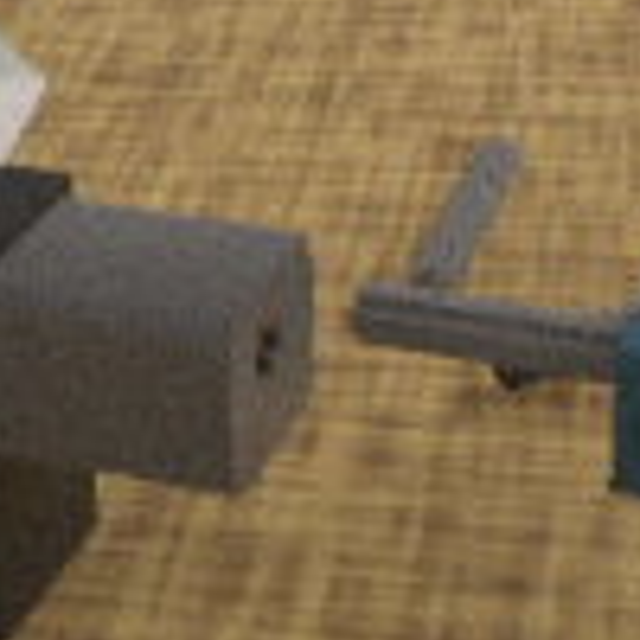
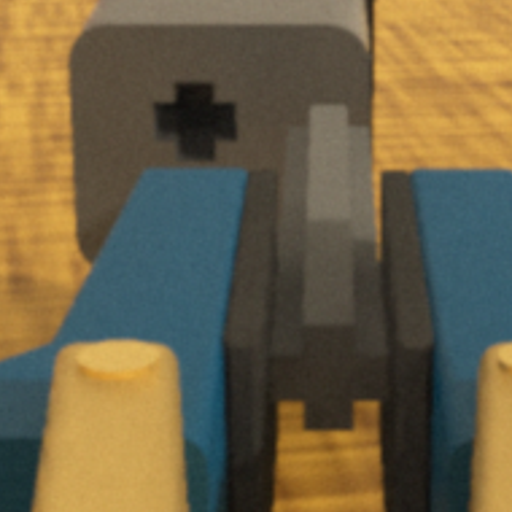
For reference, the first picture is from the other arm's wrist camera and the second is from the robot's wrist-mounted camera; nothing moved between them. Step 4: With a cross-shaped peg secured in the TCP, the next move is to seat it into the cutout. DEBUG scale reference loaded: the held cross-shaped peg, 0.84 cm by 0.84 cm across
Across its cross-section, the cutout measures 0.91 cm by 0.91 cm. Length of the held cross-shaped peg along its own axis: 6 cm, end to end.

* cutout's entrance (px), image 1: (266, 352)
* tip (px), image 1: (359, 310)
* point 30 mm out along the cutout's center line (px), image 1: (475, 388)
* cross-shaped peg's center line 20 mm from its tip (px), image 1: (495, 333)
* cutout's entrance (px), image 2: (194, 122)
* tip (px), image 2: (328, 143)
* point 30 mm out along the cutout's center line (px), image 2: (172, 210)
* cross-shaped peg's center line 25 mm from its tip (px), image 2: (328, 221)
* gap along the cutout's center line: 9 mm
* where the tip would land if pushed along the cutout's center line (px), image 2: (328, 120)
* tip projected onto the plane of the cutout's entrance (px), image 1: (302, 301)

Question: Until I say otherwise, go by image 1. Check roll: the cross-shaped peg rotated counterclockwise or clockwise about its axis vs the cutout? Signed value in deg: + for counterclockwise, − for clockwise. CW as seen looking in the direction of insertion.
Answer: 0

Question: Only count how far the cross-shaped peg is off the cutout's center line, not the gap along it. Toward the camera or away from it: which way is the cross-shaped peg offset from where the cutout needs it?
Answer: Away

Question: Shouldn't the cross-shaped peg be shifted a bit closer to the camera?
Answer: Yes
